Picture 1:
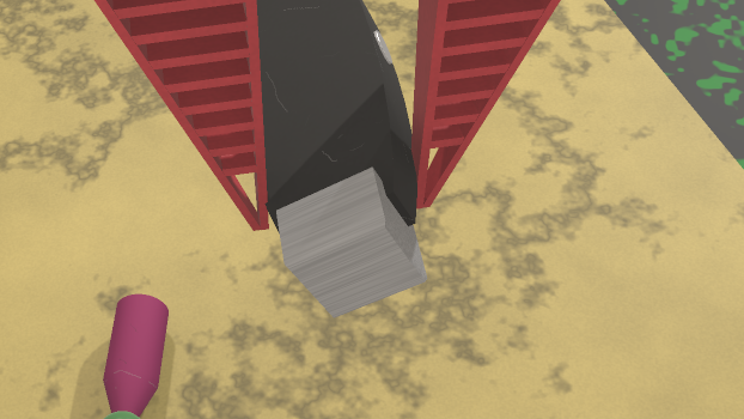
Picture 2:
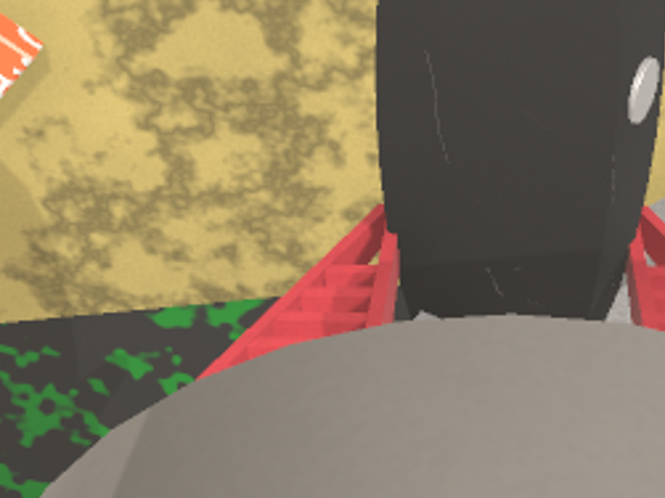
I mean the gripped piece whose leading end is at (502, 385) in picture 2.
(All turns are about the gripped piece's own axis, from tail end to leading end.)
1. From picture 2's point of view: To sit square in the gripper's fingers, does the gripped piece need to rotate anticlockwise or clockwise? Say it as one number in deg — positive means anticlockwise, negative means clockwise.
27

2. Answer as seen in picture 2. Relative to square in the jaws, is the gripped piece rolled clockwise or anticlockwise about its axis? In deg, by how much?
Clockwise, 27 deg

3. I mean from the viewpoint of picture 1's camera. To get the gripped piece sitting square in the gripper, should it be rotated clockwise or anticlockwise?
Clockwise

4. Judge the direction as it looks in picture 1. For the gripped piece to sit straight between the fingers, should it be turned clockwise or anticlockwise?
Clockwise

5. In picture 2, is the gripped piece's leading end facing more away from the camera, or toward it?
Away
